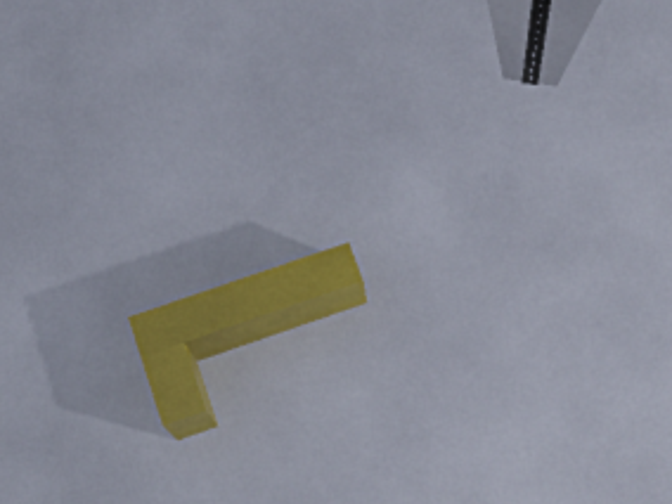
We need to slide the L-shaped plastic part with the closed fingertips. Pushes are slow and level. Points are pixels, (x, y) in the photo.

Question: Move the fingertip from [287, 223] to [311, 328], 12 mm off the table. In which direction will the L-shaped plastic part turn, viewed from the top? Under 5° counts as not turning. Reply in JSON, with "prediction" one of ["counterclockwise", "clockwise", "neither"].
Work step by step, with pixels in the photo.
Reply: In the photo, it goes mostly down.
The center of mass is at [234, 329].
The push's line passes right of the center of mass.
Pushing down, right of the center of mass, turns it clockwise.
Answer: {"prediction": "clockwise"}
